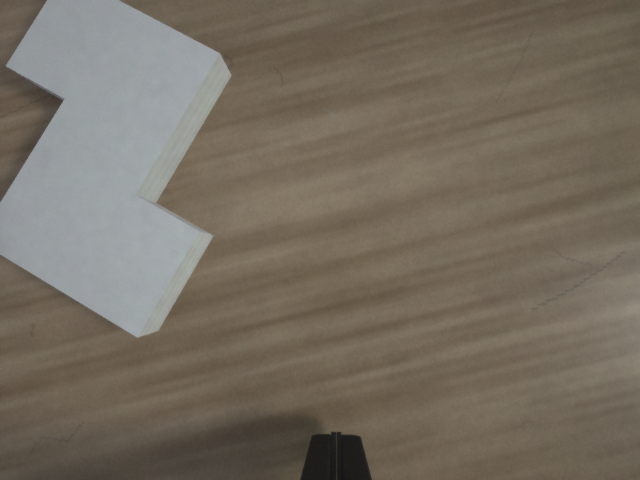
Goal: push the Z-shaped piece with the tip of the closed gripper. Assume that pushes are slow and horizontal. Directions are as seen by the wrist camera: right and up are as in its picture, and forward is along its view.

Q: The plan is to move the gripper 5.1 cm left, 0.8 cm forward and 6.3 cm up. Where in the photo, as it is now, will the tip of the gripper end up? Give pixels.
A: (142, 192)

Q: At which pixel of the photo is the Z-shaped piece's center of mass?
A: (112, 152)

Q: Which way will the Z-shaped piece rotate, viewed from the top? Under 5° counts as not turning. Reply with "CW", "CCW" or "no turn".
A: no turn
